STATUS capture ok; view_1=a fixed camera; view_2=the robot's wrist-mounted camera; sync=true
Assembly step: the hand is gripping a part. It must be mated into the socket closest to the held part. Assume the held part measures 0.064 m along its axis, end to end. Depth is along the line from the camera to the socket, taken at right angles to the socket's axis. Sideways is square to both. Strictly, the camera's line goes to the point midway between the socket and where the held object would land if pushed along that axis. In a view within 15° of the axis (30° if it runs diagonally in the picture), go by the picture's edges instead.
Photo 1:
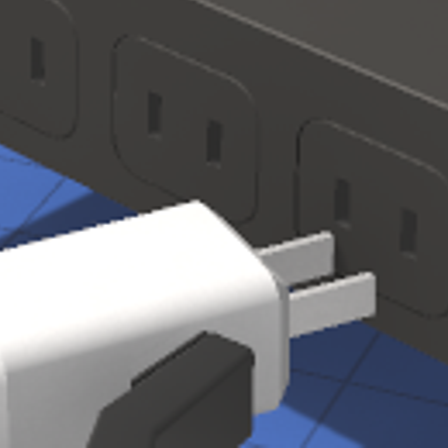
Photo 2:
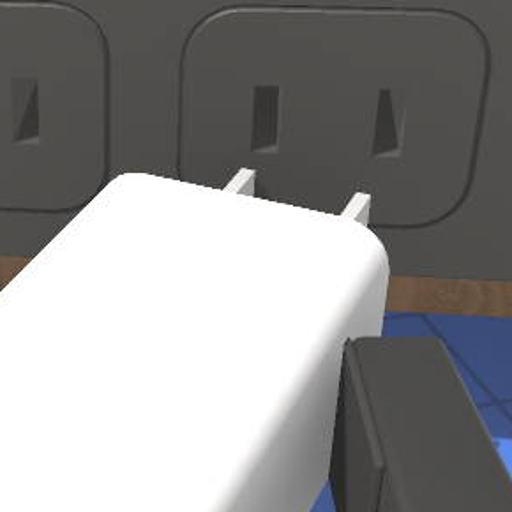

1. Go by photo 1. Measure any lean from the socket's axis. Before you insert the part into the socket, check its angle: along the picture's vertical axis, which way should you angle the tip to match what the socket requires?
Up
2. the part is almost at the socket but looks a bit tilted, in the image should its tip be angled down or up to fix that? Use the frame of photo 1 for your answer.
its tip should be angled up.
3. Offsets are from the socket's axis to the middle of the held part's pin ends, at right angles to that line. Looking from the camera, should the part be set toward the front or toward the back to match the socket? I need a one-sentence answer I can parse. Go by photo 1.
It should be set toward the front.
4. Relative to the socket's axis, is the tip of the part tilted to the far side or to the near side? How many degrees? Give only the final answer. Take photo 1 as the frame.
near side, 16 degrees
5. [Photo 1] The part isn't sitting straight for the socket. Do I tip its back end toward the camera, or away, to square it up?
Toward
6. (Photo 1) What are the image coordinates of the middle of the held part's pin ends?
x=352, y=272
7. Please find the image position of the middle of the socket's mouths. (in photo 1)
x=375, y=218
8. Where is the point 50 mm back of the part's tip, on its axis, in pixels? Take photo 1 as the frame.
x=42, y=356
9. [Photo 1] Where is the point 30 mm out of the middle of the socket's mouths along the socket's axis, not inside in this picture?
x=235, y=294
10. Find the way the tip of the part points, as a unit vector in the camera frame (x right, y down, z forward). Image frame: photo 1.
[0.90, -0.16, 0.41]
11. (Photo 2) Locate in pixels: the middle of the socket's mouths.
x=327, y=121
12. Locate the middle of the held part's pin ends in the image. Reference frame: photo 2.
x=304, y=205
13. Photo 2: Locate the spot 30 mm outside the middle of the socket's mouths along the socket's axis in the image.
x=336, y=269
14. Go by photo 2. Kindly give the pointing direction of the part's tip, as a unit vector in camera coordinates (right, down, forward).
[0.48, -0.52, 0.70]
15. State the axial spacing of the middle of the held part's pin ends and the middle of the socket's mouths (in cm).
0.25 cm
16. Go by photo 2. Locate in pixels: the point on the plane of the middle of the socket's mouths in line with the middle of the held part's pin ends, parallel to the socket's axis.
x=303, y=194
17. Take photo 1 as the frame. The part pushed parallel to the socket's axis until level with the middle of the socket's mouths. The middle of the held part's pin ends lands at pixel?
x=363, y=265
